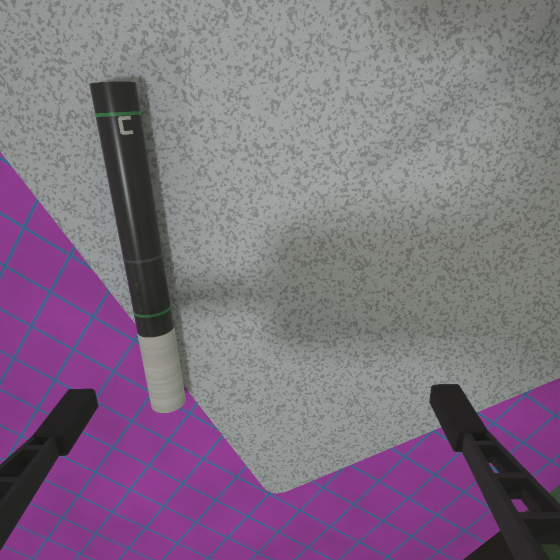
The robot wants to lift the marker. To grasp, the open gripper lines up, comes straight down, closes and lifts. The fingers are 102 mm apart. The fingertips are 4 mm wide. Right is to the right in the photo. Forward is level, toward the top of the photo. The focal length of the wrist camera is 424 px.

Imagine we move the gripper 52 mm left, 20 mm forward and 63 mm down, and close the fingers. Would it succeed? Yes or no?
Yes

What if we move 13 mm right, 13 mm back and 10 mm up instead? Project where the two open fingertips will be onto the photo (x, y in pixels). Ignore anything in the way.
[133, 454] and [476, 451]

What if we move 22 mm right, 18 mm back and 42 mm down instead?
[198, 371] and [445, 367]

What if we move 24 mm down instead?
[124, 356] and [408, 352]

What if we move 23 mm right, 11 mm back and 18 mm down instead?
[186, 391] and [474, 387]
